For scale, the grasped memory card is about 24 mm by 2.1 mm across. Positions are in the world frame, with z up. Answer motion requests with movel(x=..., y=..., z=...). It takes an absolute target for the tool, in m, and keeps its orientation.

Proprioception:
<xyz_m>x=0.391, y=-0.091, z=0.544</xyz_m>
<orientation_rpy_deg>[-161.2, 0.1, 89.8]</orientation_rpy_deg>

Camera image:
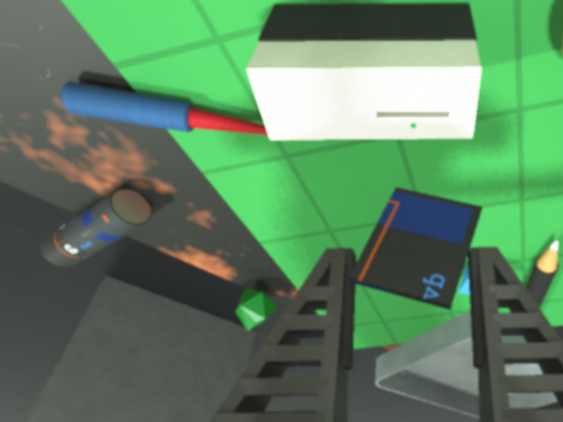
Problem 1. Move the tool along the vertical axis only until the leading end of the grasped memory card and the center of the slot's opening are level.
movel(x=0.391, y=-0.091, z=0.503)
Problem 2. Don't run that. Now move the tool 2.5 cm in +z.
movel(x=0.391, y=-0.091, z=0.569)
